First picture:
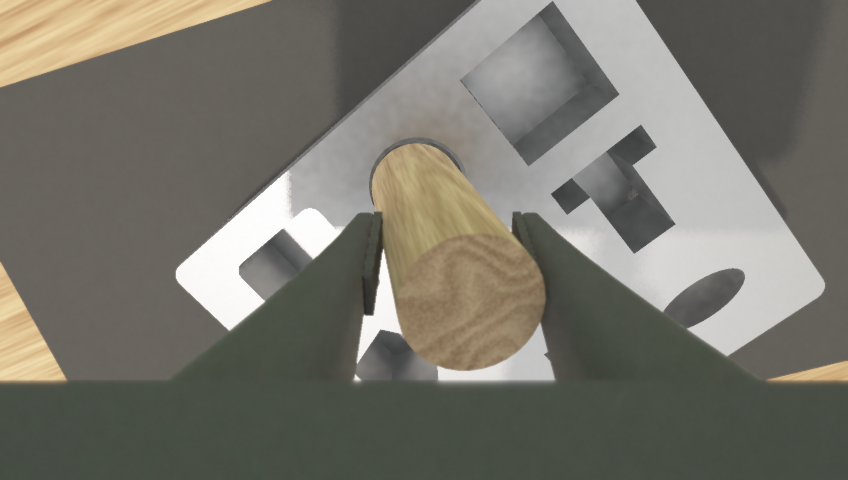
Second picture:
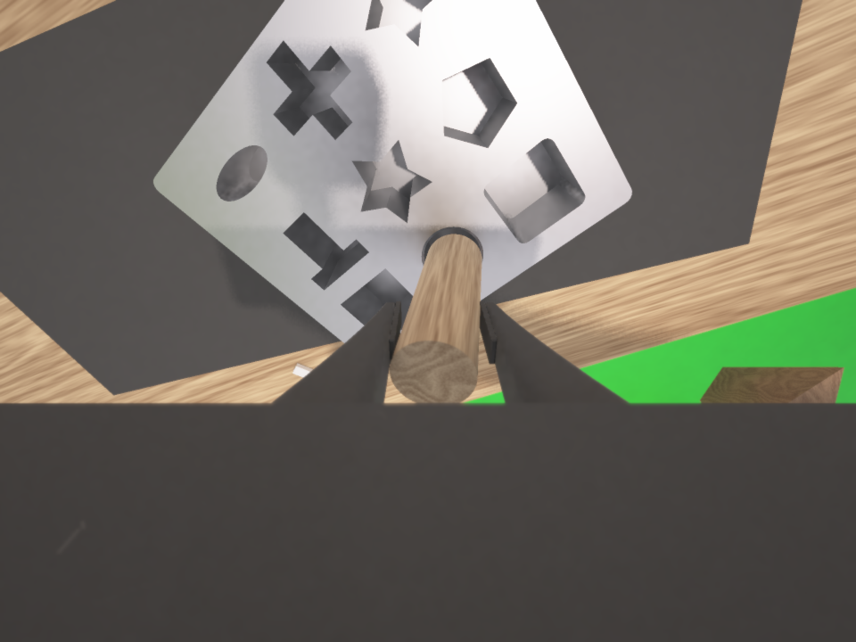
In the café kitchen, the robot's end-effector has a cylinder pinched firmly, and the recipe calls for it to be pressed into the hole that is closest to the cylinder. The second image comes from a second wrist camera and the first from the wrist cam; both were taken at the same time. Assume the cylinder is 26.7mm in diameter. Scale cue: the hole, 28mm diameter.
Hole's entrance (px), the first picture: (418, 186)
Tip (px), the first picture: (415, 187)
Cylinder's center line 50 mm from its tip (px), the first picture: (442, 242)
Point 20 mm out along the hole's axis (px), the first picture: (417, 204)
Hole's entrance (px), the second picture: (452, 256)
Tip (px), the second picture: (454, 260)
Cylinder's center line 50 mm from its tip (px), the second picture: (443, 316)
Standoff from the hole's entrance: 3.0 mm
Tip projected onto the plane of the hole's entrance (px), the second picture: (453, 257)
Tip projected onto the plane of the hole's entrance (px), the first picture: (416, 184)
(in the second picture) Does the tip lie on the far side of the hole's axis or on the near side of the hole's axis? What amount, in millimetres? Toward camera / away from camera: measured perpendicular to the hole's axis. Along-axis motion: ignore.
Far side, 0.7 mm
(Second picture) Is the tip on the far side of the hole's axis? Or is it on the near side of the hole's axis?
Far side
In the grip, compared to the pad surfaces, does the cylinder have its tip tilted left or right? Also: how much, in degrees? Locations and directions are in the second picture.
Right, 8°
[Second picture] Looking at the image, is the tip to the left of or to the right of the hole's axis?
Right
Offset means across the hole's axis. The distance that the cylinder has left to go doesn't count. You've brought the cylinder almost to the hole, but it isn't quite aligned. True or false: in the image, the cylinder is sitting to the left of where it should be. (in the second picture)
False
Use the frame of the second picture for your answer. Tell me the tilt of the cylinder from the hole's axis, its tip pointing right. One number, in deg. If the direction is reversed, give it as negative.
8
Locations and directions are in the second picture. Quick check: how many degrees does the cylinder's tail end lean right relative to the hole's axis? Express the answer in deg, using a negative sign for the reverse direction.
-8
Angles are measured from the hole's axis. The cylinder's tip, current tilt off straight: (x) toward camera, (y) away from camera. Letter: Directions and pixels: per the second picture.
y
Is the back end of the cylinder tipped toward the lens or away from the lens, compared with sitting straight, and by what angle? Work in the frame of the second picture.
Toward the lens, 2°
